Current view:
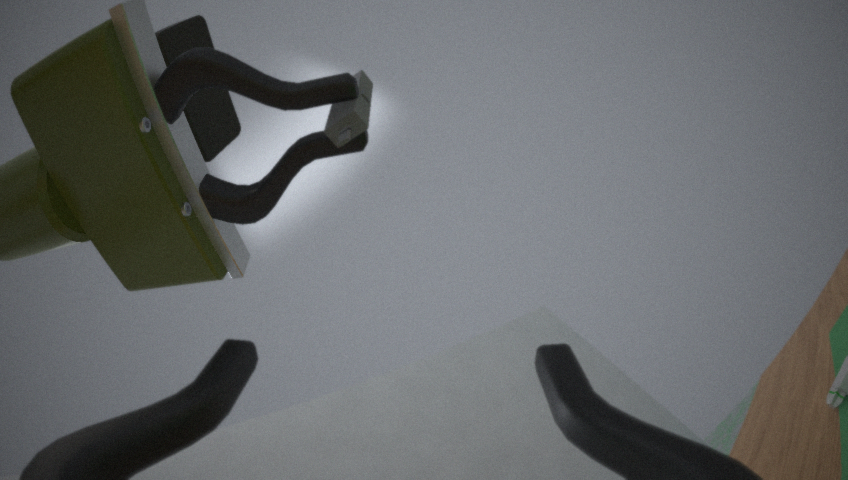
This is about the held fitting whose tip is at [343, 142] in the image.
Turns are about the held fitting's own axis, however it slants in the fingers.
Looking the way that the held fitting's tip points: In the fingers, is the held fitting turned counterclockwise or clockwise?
clockwise
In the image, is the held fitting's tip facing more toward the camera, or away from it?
toward
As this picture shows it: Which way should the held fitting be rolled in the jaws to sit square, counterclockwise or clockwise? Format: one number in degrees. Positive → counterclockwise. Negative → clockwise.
-25
